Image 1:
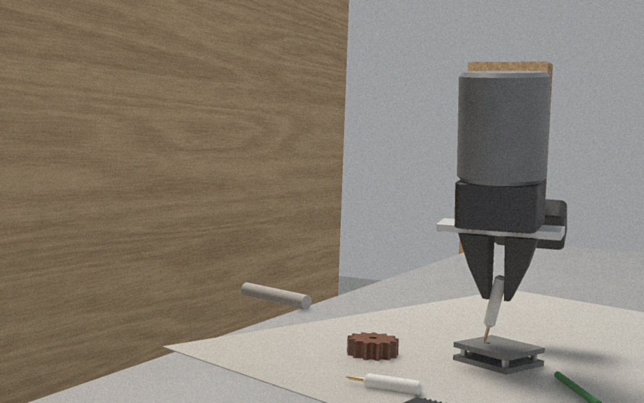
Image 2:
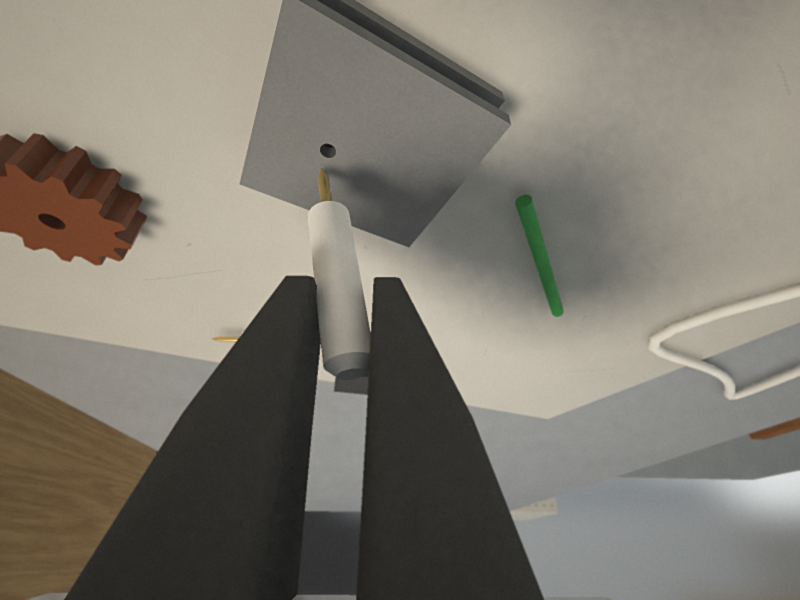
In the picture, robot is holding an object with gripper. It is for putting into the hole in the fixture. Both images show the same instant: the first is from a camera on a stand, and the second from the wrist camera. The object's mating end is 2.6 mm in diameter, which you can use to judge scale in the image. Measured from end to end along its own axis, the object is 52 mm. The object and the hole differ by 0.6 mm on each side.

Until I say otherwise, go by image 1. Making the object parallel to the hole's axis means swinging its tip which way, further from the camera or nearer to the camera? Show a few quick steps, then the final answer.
If it were straight, the object would be seen about 77° from end-on
It's seen about 73° from end-on
Its rear end leans 77 - 73 = 4° nearer to the camera, so its tip points further from the camera
So: Nearer
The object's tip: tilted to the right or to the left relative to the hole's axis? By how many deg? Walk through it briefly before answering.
Tip at (484, 343)
50 mm back along its center line: (500, 279)
If it were straight, that would be at (487, 276)
The difference has a component of 13.7 px to the right
At about 1.4 px/mm, that's 13.7 / 1.4 = 9.8 mm
Its rear end leans asin(9.8 / 50) = 11° that way, so its tip points to the left
So: 11° left
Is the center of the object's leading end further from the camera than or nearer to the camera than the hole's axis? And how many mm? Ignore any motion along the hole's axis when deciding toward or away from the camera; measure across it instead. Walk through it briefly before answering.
Image 1: tip at (484, 343), hole at (488, 343)
Image 2: tip at (321, 168), hole at (328, 150)
Let g be the gap along the axis, d the offset away from image 1's camera, and s the offset to the right in image 1
s ≈ -2.9 mm
In image 1 it looks -0.7 mm out along the axis: 0.98 g + 0.22 d = -0.7
In image 2 it looks 4.2 mm out along the axis: 0.59 g - 0.72 d - 0.37 s = 4.2
Solving: g = 0.2 mm, d = -4.2 mm
So: 4.2 mm nearer
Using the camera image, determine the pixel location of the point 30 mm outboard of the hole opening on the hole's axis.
(490, 302)
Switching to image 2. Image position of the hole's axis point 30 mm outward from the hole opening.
(309, 250)
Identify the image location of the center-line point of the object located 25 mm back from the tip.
(333, 249)
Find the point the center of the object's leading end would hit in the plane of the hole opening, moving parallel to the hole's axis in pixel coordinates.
(322, 168)
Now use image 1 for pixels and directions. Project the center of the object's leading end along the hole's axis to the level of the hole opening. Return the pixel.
(484, 343)
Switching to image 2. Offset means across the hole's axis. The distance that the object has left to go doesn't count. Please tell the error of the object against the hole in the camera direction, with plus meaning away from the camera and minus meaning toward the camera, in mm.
+5.1 mm
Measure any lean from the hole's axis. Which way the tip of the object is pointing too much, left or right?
It points too much to the left.
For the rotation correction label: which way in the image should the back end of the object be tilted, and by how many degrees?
Left, 12°
